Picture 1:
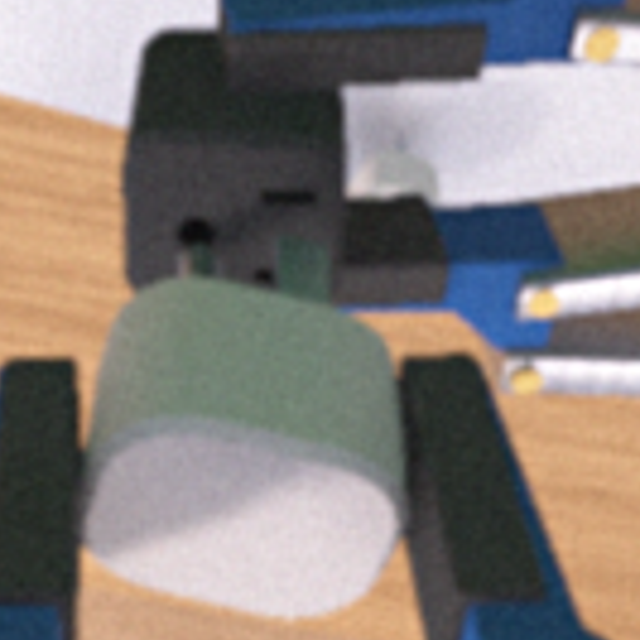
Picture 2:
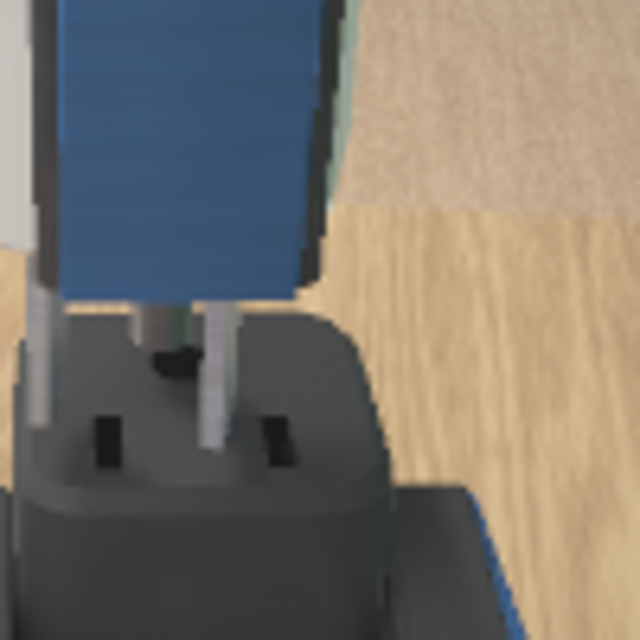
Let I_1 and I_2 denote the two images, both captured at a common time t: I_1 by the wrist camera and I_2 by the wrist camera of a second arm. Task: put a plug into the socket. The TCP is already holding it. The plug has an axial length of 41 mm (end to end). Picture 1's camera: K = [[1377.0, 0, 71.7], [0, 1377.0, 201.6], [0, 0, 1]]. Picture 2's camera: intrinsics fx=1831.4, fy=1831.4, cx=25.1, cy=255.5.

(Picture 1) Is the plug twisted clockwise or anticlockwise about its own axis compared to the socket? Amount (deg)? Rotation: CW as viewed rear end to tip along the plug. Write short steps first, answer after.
Across its tip, its midline runs from [182, 253] to [308, 284]
Matched to the socket, that would run from [179, 266] to [312, 272]
So it's rolled about 14° clockwise
Final answer: clockwise, 14 degrees
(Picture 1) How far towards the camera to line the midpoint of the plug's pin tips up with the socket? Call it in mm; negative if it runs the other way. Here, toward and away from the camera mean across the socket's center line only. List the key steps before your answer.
Picture 1: tip at [245, 269], socket at [243, 236]
Picture 2: tip at [146, 380], socket at [188, 403]
Let g be the gap along the axis, d the offset away from picture 1's camera, and s the offset to the right in picture 1
s ≈ 0.4 mm
In picture 1 it looks 4.1 mm out along the axis: 0.62 g + 0.78 d = 4.1
In picture 2 it looks 1.6 mm out along the axis: 0.84 g - 0.05 d - 0.55 s = 1.6
Solving: g = 2.4 mm, d = 3.4 mm
Final answer: 3.4
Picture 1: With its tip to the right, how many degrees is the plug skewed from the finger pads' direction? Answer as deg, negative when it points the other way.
5
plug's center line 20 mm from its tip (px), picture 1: [242, 382]
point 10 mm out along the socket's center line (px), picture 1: [241, 288]
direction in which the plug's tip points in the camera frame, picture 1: [0.12, -0.60, 0.79]
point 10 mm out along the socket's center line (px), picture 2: [192, 291]
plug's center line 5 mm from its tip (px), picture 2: [147, 324]
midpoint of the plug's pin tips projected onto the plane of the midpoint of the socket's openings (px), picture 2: [145, 407]
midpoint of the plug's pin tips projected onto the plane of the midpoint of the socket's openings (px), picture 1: [246, 256]
